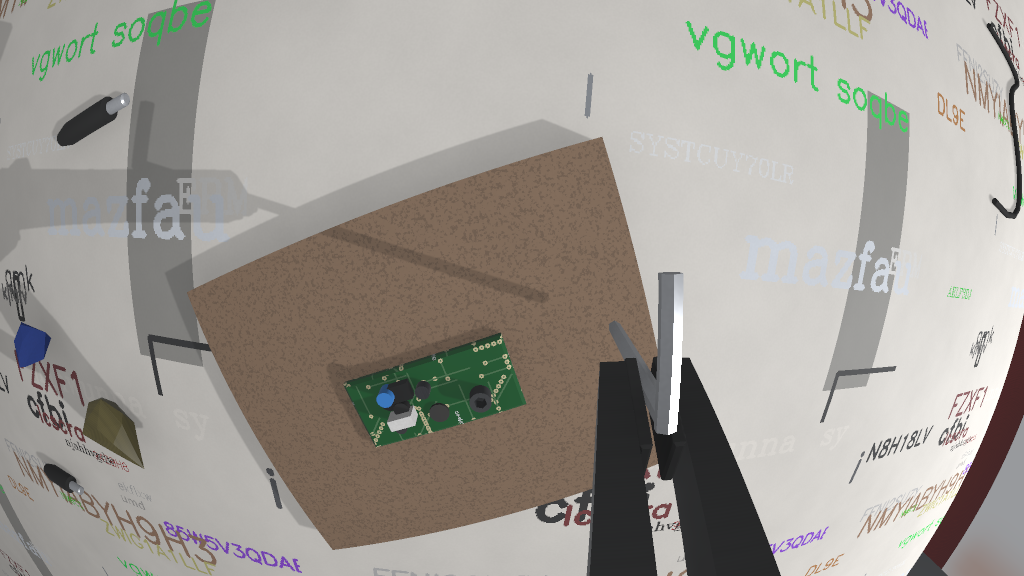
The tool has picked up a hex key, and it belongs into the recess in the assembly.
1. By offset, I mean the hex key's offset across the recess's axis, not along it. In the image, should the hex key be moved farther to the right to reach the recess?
No
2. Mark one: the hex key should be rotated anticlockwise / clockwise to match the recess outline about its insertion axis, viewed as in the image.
anticlockwise
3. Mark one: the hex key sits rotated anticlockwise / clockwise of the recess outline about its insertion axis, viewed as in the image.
clockwise
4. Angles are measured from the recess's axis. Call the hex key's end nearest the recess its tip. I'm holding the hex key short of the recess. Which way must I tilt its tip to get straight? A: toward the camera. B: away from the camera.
A
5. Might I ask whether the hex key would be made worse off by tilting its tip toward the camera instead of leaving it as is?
No
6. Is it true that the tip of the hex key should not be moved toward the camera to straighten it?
No
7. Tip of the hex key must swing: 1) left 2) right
1
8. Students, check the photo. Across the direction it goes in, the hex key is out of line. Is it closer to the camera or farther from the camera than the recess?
Closer
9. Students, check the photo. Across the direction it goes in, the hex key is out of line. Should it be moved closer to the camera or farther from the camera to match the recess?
Farther
